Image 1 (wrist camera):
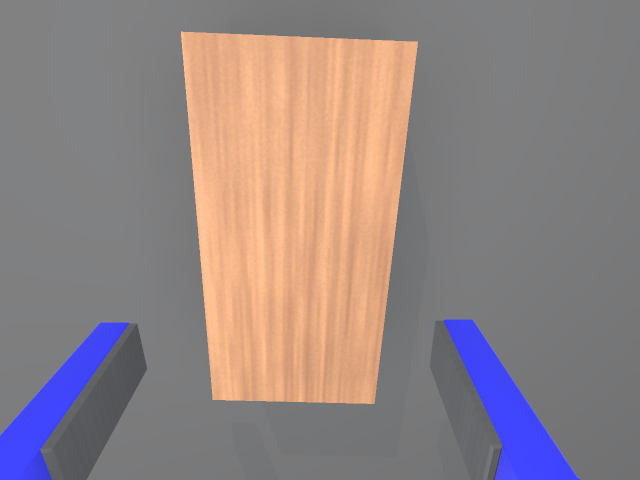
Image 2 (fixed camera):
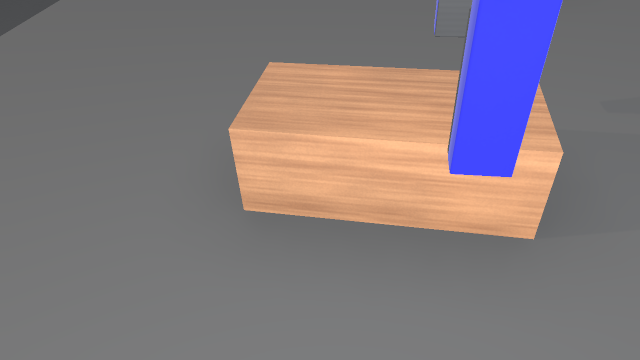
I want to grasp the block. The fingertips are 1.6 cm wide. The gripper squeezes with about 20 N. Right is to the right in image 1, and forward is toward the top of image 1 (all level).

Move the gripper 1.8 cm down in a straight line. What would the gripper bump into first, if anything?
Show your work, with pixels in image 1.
Path of the gripper's tip: (287, 344) to (291, 308)
Height above the table: 4.6 cm to 2.8 cm
Nothing is in the way.
Answer: Nothing
